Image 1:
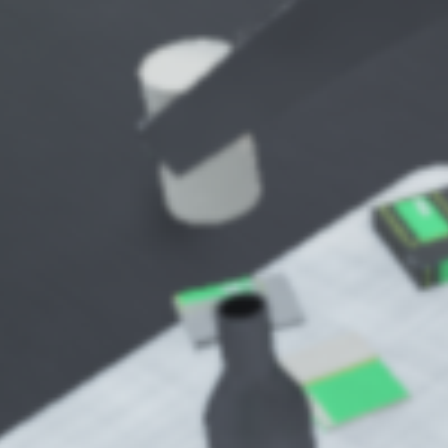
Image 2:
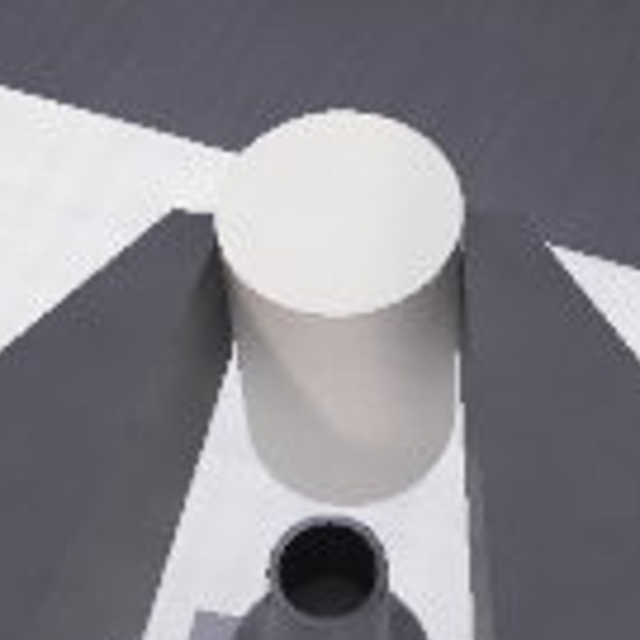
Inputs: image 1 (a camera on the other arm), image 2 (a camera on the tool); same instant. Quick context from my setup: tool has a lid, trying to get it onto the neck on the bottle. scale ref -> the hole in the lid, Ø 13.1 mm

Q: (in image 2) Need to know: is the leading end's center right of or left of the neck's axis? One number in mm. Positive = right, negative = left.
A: +2.0
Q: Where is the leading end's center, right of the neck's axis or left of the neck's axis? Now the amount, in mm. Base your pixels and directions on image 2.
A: right, 2.0 mm
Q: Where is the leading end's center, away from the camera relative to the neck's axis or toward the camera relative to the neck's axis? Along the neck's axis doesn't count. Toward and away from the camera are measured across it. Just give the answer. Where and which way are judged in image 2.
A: away
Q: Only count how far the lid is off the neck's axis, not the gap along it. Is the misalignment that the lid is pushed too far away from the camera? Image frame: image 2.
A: Yes
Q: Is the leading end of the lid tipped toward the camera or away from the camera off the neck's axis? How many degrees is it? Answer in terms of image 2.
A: 0°
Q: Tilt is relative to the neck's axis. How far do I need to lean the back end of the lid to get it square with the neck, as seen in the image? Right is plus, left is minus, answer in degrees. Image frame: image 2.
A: 2°
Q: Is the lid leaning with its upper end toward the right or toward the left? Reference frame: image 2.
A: Its upper end is leaning toward the left.
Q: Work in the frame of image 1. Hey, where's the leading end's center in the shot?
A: [214, 196]
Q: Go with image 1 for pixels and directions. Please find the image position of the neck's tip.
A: [240, 306]
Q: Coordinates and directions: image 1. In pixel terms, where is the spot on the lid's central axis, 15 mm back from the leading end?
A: [201, 130]
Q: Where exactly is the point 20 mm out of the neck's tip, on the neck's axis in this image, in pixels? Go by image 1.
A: [227, 220]
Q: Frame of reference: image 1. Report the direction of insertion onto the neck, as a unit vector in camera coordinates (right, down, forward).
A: [0.10, 0.86, 0.50]
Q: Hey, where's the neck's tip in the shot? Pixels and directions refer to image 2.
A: [327, 570]
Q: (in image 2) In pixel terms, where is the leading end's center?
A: [351, 410]
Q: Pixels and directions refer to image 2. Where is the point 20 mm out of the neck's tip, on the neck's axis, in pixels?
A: [327, 469]
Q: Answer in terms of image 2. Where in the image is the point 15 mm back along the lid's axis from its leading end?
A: [345, 313]
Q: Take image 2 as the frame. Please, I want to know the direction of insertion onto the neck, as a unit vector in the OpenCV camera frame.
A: [-0.05, 0.68, 0.73]
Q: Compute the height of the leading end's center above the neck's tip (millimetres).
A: 23.5 mm
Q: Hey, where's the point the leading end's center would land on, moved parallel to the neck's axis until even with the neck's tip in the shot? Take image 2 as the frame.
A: [349, 533]
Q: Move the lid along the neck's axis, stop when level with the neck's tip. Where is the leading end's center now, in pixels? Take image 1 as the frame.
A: [229, 297]
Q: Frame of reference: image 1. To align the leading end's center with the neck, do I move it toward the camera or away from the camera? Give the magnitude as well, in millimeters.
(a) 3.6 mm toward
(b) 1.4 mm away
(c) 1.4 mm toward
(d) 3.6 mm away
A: a
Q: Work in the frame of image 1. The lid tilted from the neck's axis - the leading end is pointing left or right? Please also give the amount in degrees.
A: right, 1°
